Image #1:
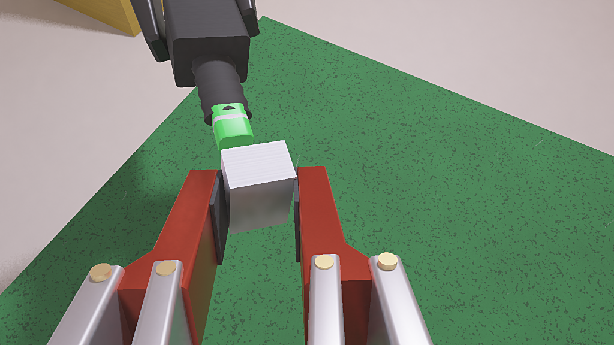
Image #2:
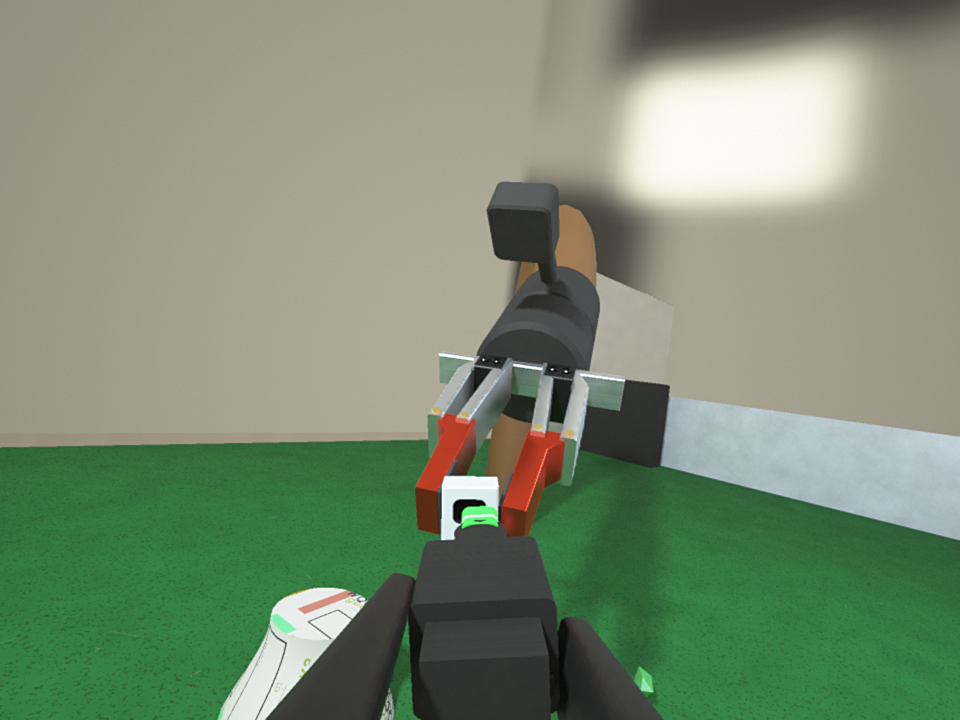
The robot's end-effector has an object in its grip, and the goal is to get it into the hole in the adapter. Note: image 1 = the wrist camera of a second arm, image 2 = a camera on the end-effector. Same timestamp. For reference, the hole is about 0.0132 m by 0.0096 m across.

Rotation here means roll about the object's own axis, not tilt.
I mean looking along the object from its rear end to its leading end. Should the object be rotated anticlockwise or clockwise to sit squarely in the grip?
Clockwise
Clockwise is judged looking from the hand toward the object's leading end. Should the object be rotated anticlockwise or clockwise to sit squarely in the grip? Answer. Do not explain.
Clockwise
